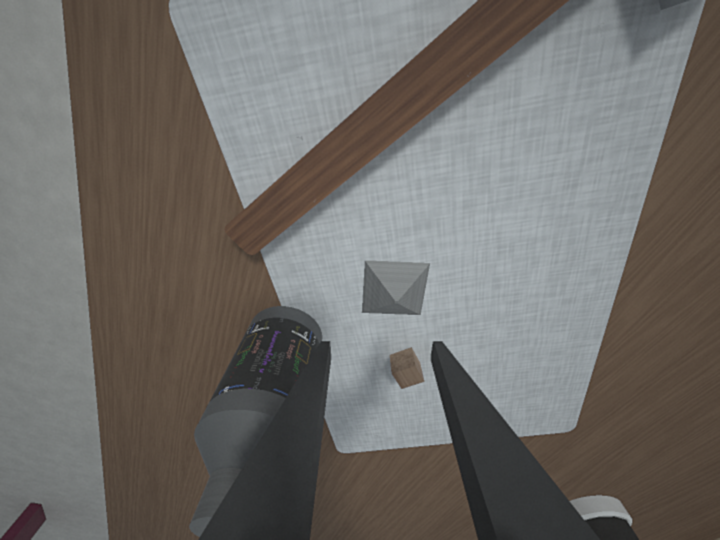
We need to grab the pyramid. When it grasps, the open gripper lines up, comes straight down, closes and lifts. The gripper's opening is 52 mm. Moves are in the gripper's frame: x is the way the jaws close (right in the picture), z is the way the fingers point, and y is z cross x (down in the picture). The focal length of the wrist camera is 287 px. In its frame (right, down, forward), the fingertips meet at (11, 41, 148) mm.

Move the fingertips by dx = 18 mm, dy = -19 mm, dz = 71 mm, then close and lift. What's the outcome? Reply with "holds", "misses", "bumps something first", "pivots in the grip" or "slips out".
misses
